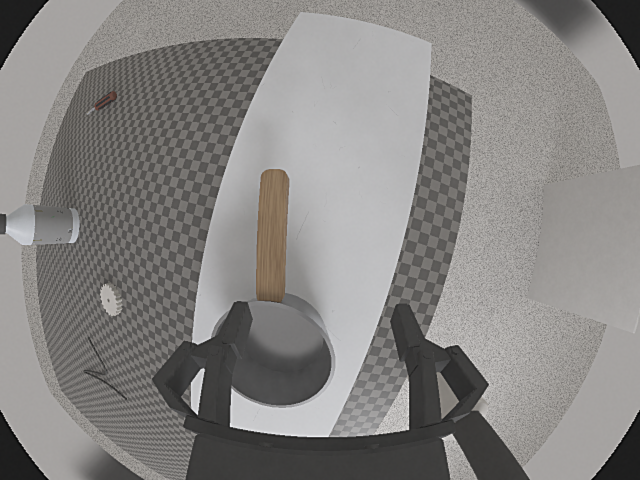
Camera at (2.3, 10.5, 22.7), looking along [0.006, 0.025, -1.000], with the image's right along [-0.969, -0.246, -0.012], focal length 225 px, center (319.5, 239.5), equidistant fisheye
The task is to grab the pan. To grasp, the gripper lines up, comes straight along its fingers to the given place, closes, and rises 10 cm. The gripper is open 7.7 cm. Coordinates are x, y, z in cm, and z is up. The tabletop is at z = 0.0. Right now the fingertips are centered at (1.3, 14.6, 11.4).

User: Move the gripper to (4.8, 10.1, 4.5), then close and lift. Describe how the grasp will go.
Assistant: It swings in the fingers, since they grip too far from its center of mass.

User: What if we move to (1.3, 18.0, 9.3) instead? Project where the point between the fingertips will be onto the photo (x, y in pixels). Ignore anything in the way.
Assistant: (308, 349)

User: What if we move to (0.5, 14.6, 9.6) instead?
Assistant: (334, 306)

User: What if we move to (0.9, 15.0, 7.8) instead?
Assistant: (325, 303)

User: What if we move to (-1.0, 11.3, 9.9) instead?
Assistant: (374, 261)
